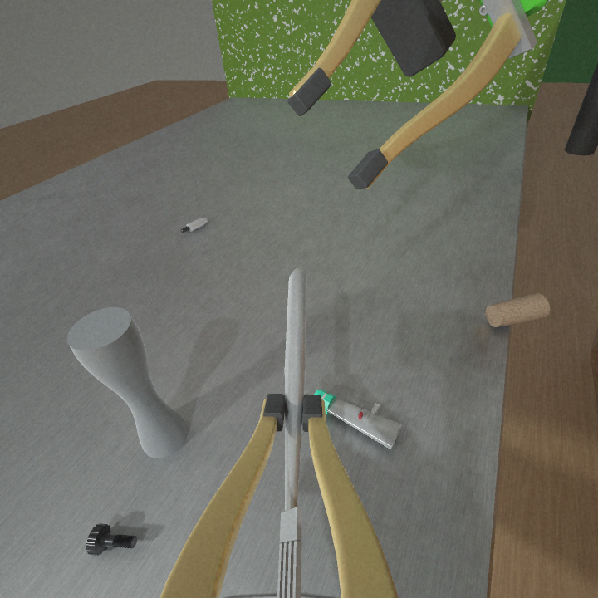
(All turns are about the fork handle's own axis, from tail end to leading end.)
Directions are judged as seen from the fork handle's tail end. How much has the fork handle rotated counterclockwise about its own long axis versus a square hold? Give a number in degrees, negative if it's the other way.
-21.6
